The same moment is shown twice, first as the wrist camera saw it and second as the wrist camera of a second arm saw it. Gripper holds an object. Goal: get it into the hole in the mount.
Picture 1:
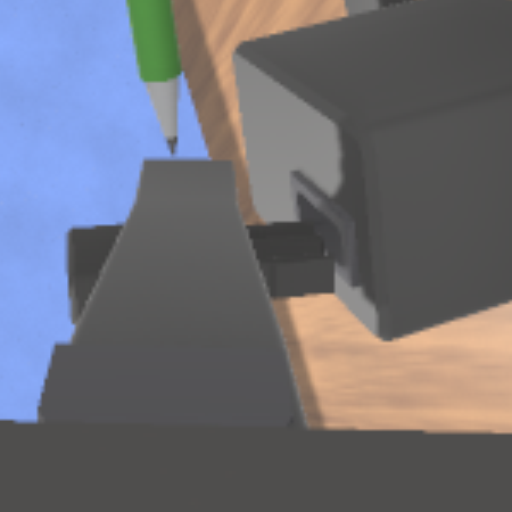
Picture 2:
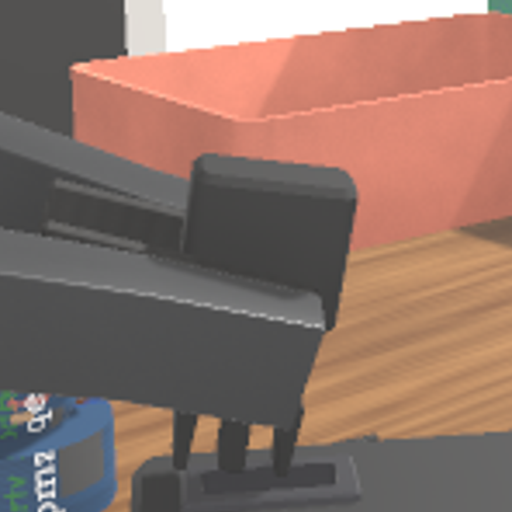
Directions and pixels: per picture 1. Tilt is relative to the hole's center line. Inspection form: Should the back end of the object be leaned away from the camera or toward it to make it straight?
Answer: The back end should be leaned 5° toward the camera.
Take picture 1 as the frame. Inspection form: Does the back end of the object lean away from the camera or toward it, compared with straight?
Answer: The back end leans 5° away from the camera.
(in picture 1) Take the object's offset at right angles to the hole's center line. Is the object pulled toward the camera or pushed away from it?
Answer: pulled
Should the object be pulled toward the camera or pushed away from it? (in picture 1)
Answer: pushed
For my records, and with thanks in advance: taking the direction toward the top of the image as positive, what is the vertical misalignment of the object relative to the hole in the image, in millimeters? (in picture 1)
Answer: -4 mm
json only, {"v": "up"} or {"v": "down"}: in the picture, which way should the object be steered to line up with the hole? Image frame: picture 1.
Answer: {"v": "up"}
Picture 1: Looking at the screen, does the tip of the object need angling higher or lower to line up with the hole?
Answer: Higher
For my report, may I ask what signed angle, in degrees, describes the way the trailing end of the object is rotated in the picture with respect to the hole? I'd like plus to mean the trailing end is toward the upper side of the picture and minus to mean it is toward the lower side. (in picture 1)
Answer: +11°
